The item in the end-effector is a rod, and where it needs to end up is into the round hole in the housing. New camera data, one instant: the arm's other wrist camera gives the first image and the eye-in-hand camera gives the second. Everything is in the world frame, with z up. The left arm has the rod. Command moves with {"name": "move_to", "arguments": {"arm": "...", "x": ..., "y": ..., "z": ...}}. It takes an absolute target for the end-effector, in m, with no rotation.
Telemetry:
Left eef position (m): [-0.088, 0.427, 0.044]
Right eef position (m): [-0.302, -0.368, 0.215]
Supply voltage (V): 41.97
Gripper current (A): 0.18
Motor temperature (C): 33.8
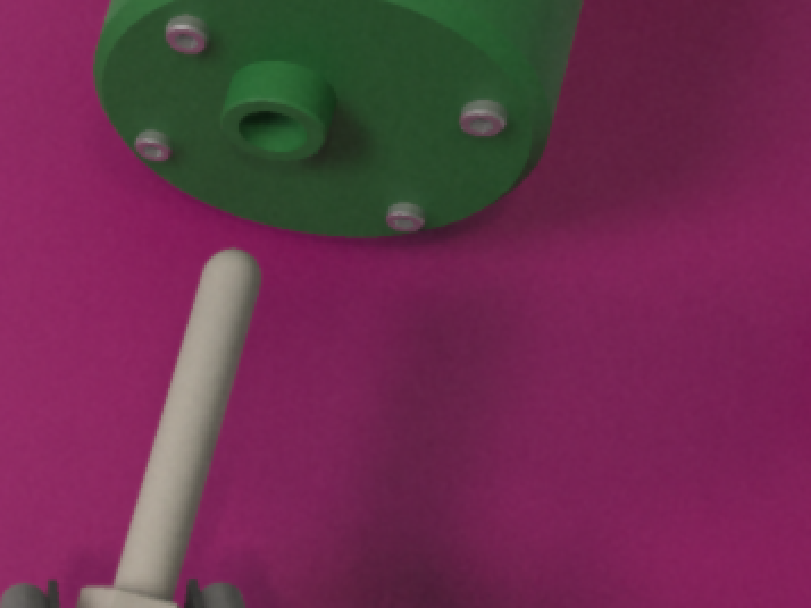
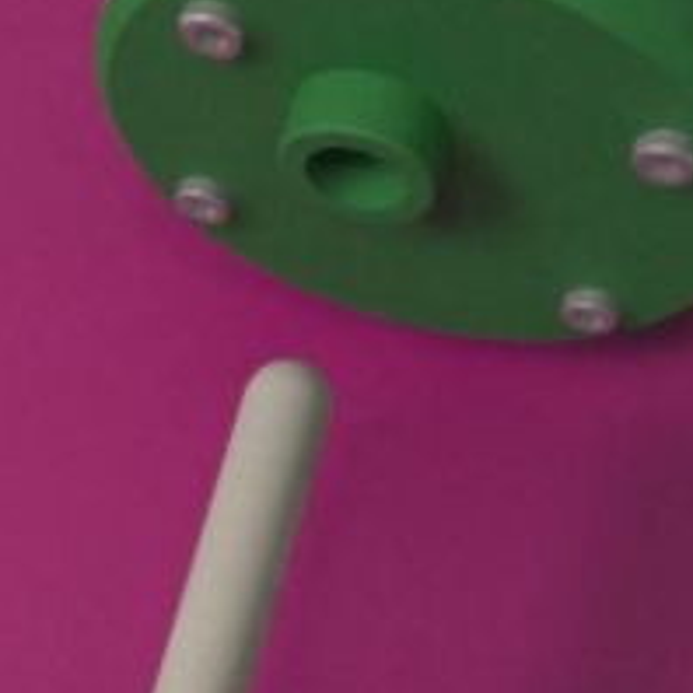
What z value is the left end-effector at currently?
0.044 m
